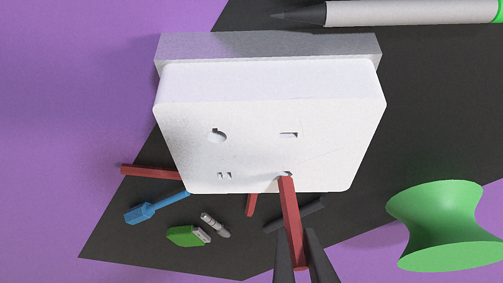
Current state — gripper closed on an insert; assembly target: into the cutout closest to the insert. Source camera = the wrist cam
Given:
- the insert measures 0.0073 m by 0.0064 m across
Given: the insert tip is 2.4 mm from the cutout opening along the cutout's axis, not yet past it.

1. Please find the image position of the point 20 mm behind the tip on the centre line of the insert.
(292, 219)
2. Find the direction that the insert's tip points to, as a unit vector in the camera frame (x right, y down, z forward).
[-0.09, -0.81, 0.58]
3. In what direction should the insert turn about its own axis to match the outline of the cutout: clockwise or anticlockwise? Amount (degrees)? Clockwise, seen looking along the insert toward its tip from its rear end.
Can't tell exactly from this view: somewhere between 2° clockwise and 29° anticlockwise. A closer look or another angle would help.
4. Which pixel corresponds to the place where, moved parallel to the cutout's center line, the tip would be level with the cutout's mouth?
(284, 174)
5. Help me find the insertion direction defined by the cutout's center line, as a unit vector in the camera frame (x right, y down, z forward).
[0.00, -0.81, 0.59]
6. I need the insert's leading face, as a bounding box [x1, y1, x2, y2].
[277, 175, 292, 182]
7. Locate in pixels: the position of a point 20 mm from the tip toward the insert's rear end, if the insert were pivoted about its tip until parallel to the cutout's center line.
(287, 219)
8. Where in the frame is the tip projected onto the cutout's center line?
(284, 179)
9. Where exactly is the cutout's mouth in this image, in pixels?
(284, 174)
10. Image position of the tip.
(284, 179)
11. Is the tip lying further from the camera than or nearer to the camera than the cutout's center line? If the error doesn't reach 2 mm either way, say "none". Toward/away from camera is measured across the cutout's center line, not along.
none
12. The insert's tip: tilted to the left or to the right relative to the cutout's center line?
Left
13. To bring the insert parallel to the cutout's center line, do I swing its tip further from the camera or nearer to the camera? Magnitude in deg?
Further, 1°
